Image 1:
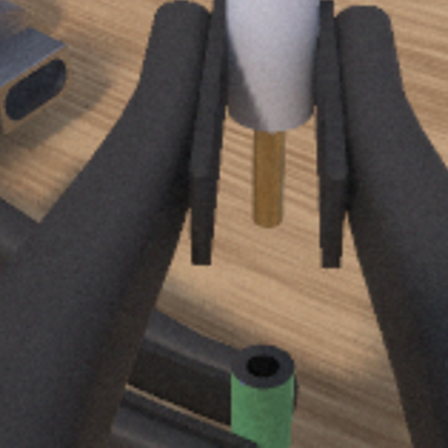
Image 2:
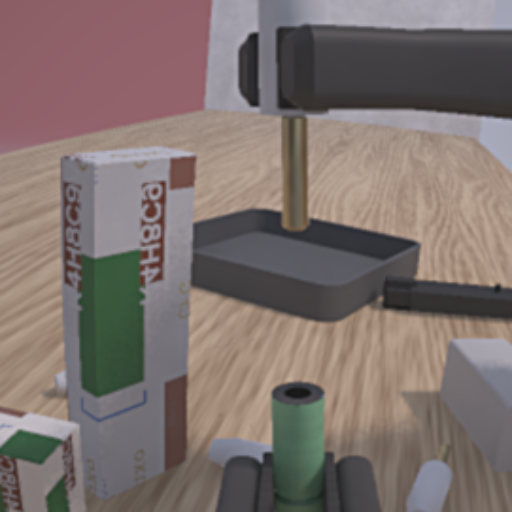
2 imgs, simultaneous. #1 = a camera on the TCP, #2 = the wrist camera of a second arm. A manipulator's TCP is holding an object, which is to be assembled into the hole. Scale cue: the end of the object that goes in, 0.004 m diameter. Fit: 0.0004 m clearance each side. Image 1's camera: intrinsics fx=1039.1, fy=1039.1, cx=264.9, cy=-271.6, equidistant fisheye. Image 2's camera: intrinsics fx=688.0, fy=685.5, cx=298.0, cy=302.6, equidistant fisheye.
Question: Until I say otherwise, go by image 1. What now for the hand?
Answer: It's lined up and straight, so push it straight in.
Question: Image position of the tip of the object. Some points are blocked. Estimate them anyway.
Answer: (267, 221)
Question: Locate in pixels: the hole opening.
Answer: (262, 366)
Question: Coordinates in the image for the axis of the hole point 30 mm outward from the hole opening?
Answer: (267, 212)
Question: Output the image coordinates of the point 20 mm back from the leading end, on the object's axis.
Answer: (270, 93)
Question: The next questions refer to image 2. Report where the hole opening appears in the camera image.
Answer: (297, 393)
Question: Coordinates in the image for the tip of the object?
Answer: (295, 228)
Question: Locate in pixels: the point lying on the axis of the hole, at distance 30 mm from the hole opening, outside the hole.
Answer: (296, 219)
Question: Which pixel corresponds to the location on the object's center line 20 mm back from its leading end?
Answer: (294, 100)
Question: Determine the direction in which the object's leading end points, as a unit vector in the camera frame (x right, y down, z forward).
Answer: [0.01, 0.95, 0.32]
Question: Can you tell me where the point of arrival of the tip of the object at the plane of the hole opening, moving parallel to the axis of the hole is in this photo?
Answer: (297, 393)
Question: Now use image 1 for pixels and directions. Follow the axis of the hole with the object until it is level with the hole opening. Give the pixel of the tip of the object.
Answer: (263, 366)
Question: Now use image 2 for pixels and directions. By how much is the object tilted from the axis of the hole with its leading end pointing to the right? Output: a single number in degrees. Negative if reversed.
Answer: 0.2
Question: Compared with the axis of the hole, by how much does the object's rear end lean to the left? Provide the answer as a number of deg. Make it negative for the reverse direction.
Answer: 0.2
